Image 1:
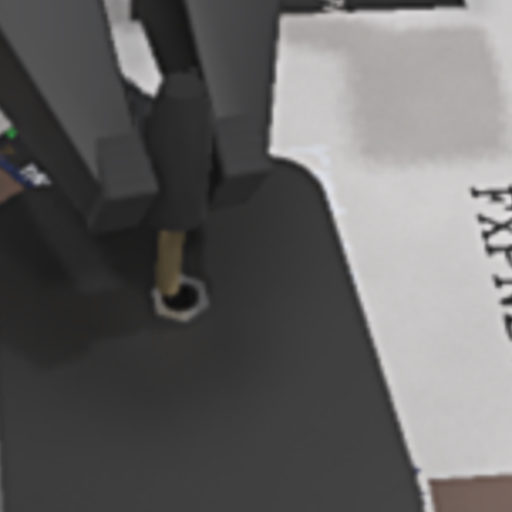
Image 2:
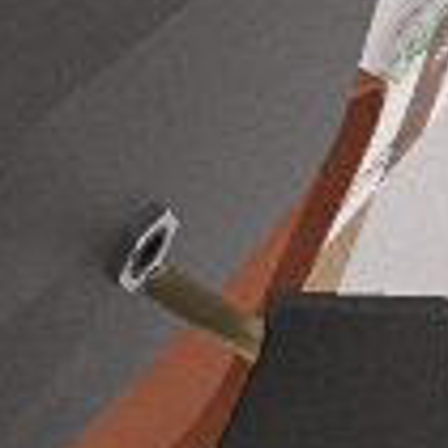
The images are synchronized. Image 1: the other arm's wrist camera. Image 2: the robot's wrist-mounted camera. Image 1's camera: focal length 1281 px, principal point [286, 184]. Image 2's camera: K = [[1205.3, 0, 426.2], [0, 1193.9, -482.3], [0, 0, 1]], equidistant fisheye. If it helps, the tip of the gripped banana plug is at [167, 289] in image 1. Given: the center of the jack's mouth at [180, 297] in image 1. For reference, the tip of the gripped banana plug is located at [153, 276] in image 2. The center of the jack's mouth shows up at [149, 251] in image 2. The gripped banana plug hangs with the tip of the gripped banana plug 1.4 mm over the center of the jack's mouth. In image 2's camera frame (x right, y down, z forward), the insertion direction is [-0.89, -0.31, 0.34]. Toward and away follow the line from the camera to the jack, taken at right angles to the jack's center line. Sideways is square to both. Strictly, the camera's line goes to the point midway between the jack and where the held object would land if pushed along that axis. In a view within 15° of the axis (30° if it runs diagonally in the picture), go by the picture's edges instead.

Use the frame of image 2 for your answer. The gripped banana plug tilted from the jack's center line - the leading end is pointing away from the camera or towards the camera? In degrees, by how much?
10° away
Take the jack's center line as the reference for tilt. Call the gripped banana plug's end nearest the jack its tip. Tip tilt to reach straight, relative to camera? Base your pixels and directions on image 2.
10° toward the camera.
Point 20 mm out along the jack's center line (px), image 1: [175, 221]
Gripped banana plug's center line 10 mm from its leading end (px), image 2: [234, 327]
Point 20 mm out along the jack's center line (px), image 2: [328, 351]
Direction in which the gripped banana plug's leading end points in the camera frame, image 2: [-0.85, -0.21, 0.48]
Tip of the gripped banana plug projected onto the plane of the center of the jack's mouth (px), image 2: [141, 269]
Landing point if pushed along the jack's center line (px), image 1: [167, 294]
